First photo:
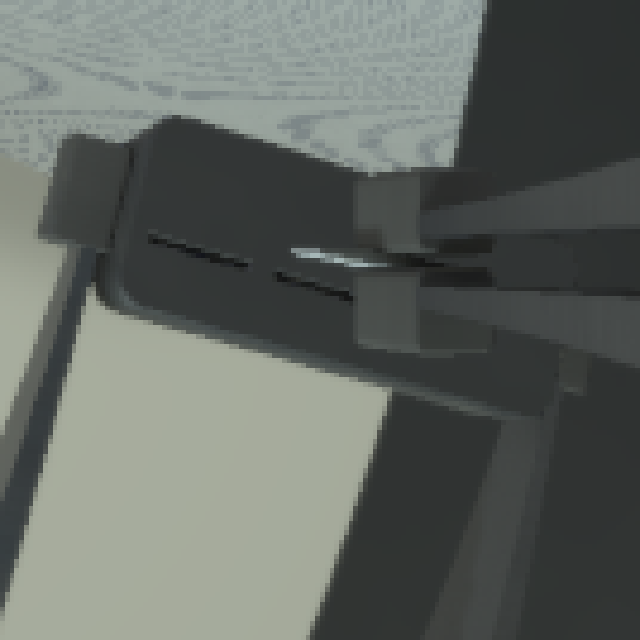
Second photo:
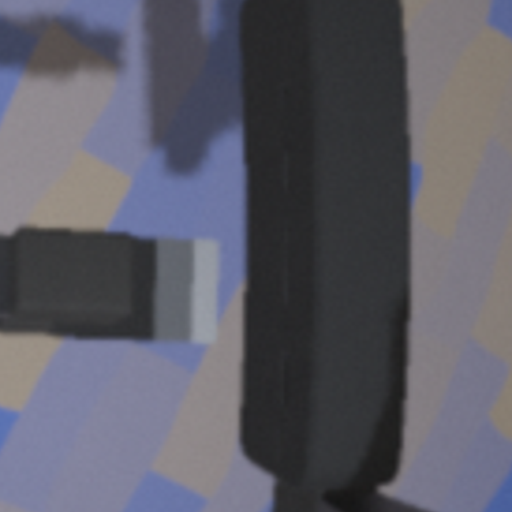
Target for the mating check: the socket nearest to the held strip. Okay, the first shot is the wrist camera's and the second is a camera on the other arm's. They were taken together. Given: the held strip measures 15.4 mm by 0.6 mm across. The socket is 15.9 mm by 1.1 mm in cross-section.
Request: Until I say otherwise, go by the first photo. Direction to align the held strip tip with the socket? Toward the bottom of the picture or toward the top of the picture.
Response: down
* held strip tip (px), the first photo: [338, 260]
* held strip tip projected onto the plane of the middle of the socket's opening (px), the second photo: [279, 290]
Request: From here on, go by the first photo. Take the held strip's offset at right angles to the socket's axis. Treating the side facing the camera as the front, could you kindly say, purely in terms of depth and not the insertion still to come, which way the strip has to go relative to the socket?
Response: Toward the back
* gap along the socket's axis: 10 mm
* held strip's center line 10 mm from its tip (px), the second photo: [155, 289]
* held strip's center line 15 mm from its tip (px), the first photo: [387, 260]
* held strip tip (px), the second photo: [216, 291]
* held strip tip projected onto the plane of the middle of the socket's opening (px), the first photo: [311, 263]
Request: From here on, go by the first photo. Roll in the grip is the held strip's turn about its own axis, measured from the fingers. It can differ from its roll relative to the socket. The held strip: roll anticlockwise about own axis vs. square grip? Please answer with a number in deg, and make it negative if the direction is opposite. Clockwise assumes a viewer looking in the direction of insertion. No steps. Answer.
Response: -10
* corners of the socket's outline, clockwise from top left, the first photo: [276, 270], [369, 298], [367, 305], [275, 278]
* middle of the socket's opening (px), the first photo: [322, 288]
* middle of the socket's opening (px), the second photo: [287, 273]
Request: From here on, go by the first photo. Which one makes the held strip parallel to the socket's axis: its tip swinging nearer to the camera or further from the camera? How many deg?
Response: 2° further
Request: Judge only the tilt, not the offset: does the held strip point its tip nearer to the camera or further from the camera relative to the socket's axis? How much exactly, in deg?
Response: 2° nearer
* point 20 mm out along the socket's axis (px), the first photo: [379, 284]
